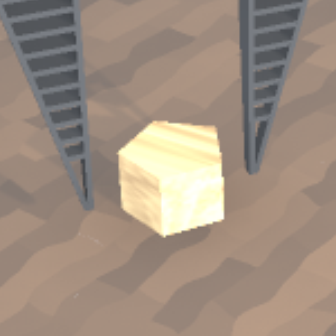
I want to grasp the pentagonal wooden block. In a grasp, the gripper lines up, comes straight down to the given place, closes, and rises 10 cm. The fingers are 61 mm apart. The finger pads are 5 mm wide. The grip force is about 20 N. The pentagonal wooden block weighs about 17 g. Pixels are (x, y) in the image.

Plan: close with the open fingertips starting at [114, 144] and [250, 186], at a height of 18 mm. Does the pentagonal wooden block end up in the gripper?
Yes
